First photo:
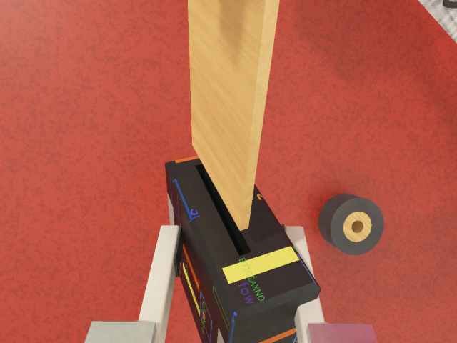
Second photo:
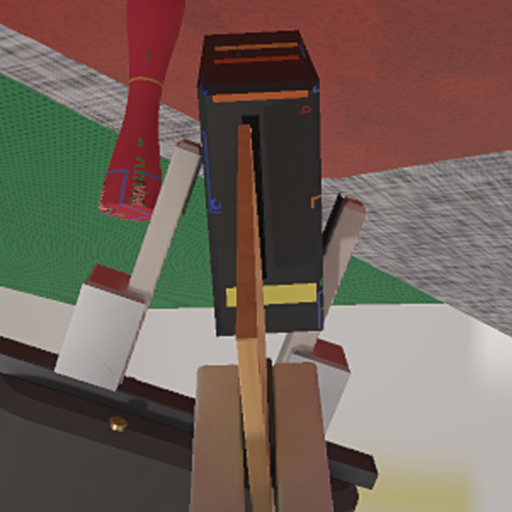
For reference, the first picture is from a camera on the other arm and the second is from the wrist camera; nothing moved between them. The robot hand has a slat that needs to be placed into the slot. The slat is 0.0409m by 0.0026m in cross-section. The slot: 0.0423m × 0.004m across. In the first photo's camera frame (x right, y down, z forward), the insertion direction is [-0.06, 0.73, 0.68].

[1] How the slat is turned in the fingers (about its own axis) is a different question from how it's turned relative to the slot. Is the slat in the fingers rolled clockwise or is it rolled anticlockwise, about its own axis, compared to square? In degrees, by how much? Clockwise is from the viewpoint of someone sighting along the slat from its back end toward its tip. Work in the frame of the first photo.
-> Anticlockwise, 3°
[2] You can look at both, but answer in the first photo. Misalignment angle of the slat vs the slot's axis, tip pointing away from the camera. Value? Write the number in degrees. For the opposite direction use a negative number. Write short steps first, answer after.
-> Tip at [217, 182]
50 mm back along its center line: [222, 25]
If it were straight, that would be at [224, 25]
The difference has a component of 0.3 px nearer to the camera
At about 1.69 px/mm, that's 0.3 / 1.69 = 0.2 mm
Its back end leans asin(0.2 / 50) = 0° that way
Answer: 0
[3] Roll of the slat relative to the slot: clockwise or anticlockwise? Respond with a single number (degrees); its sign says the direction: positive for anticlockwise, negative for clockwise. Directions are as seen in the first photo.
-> 1
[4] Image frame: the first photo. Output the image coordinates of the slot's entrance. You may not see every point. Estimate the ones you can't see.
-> [220, 203]
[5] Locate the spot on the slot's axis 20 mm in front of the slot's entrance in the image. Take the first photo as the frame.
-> [223, 159]
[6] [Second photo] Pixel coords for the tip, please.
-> [251, 210]
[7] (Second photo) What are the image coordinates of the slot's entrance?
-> [254, 200]
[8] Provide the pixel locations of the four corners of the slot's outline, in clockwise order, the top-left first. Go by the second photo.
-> [241, 115], [259, 114], [266, 278], [250, 279]
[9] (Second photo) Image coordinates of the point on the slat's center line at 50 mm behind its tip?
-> [254, 316]
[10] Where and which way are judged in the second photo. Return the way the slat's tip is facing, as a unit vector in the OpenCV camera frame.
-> [-0.03, -0.40, 0.92]
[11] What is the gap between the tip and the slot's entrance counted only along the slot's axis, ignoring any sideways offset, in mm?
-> 9.5 mm
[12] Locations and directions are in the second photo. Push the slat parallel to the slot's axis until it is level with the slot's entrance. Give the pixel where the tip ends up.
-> [250, 195]
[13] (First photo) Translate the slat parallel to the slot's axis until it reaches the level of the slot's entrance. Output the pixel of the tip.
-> [216, 202]
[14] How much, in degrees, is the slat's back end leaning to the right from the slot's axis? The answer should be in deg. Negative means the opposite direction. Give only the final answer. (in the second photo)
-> -1
